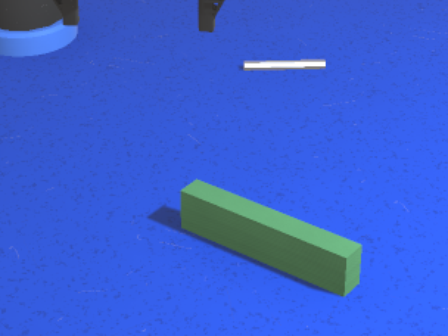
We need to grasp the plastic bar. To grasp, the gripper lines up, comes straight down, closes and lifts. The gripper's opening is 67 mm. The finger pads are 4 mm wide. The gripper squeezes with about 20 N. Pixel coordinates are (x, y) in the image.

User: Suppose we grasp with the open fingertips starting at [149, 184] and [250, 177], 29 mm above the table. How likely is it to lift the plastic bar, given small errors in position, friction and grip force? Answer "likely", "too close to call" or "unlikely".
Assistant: unlikely
